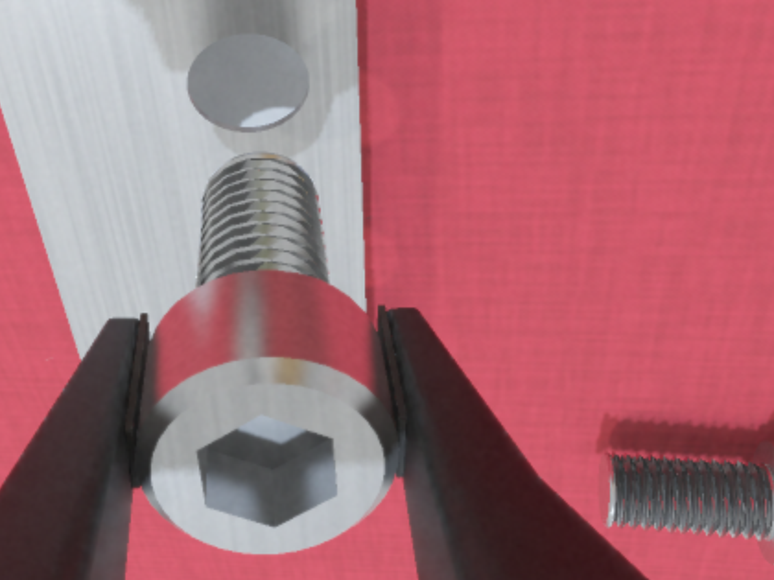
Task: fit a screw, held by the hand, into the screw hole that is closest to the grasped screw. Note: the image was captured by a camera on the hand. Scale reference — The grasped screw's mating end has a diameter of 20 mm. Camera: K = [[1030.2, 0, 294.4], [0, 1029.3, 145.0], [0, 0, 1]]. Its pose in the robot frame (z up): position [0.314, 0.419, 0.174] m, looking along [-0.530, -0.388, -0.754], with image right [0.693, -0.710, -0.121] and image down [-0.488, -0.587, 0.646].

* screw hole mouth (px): (248, 85)
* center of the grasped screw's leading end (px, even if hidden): (260, 200)
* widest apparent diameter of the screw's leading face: 108 px
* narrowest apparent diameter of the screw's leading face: 92 px
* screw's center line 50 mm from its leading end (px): (266, 409)
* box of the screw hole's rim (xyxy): [186, 33, 309, 132]
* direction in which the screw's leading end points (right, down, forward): [-0.05, -0.47, 0.88]
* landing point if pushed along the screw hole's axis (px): (257, 140)
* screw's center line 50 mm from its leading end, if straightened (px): (270, 462)

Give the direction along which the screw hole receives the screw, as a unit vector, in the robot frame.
[-0.13, 0.12, -0.98]

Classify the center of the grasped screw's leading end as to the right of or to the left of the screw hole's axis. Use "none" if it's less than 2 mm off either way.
none

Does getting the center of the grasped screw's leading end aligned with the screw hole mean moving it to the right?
no

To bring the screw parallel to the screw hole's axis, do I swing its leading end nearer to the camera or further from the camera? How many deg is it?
nearer, 12°

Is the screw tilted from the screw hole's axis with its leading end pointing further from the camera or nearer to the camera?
further

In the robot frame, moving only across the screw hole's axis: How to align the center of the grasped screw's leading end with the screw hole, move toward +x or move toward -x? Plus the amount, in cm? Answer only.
+x, 0.8 cm

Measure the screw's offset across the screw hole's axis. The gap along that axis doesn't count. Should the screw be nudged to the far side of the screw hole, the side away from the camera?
No

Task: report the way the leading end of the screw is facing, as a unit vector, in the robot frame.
[-0.27, -0.03, -0.96]
